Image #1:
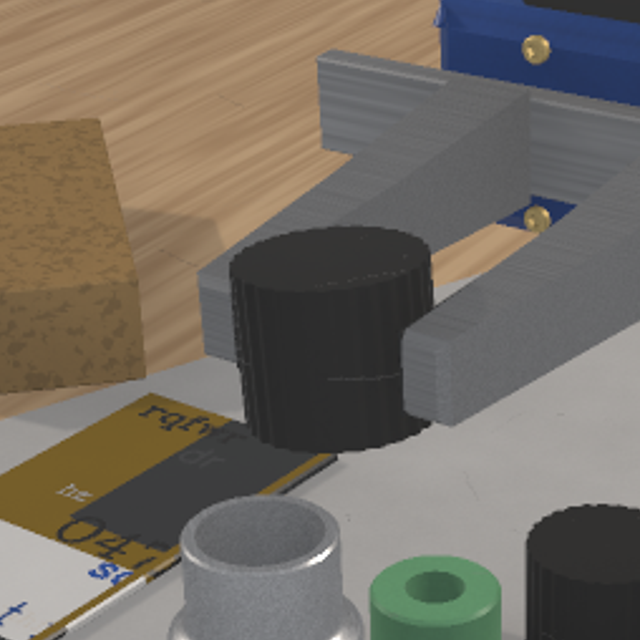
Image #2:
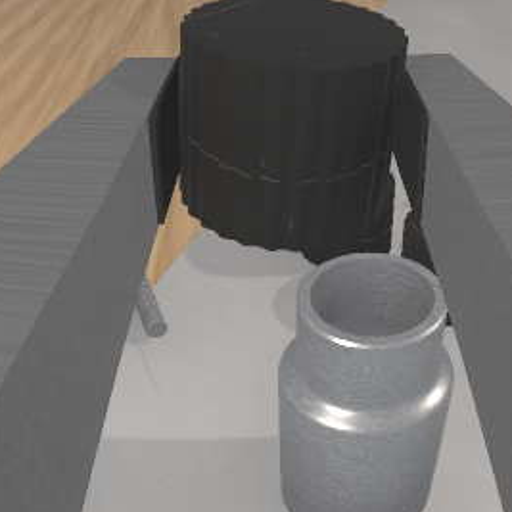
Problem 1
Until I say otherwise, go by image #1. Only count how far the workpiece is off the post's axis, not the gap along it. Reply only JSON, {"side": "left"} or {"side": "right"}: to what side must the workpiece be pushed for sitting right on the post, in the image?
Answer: {"side": "left"}
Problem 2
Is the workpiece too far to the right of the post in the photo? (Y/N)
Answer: Y
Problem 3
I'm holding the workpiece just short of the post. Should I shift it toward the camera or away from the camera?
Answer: I should shift it away from the camera.
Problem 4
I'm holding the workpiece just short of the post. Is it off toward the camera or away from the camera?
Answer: It's off toward the camera.
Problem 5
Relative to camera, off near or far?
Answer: Near
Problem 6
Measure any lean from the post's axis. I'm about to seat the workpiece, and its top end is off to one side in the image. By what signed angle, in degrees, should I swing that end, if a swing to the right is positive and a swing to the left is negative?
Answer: 3°
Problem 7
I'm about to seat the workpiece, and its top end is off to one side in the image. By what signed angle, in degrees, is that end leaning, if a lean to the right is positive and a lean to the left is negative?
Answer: -3°
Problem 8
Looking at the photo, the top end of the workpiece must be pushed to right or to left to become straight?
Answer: right
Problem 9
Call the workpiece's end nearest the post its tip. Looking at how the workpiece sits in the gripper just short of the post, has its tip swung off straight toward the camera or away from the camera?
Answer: Its tip has swung 4° toward the camera.
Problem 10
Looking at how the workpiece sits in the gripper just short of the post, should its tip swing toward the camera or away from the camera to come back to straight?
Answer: Its tip should swing 4° away from the camera.
